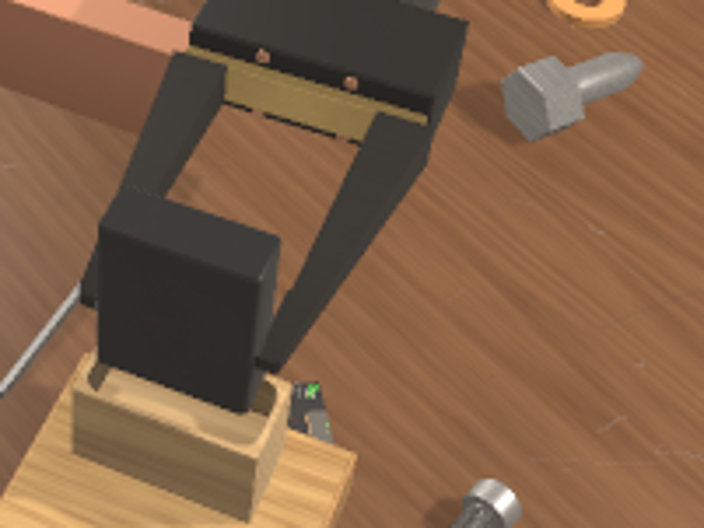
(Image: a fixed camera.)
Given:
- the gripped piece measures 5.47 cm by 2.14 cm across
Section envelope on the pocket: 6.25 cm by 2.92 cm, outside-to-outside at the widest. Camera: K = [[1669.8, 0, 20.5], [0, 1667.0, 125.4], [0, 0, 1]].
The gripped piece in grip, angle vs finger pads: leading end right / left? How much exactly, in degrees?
0°
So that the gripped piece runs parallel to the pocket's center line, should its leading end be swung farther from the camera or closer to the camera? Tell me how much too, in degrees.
0°
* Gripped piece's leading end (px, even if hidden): (180, 367)
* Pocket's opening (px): (182, 386)
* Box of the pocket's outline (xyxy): [81, 325, 283, 451]
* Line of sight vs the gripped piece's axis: 38°
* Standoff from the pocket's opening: 7.5 mm
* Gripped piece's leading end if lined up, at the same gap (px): (183, 373)
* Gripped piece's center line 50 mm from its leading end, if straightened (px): (186, 272)
